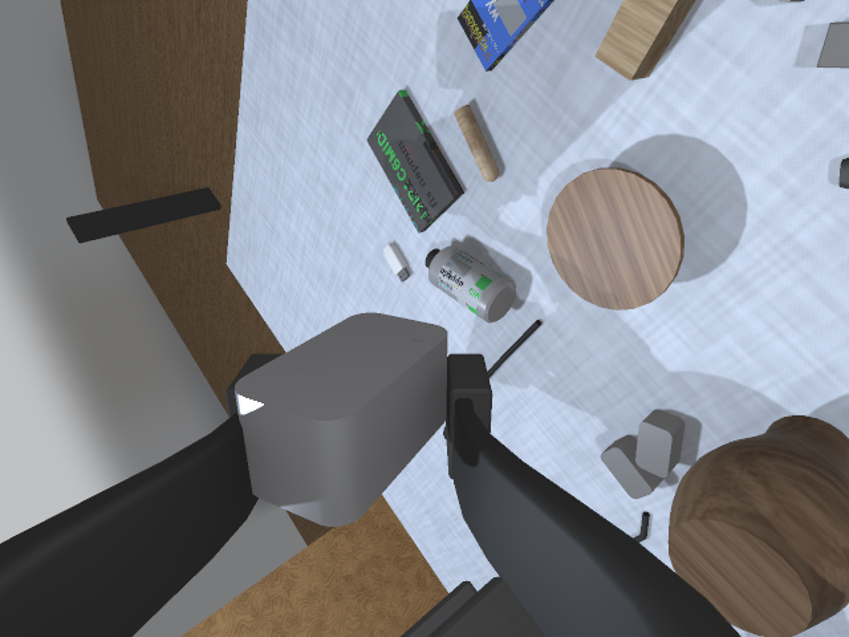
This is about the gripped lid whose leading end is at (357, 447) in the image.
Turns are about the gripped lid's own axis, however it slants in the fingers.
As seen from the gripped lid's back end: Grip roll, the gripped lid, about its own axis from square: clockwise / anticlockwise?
Clockwise
